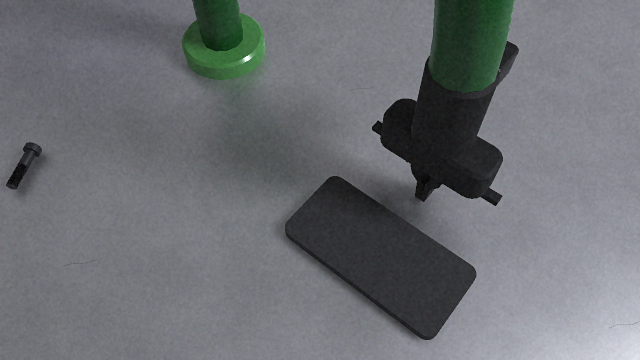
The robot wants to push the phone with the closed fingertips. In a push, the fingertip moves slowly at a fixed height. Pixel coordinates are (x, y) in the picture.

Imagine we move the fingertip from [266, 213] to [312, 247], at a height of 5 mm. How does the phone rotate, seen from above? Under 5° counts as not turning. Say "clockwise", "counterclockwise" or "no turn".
counterclockwise
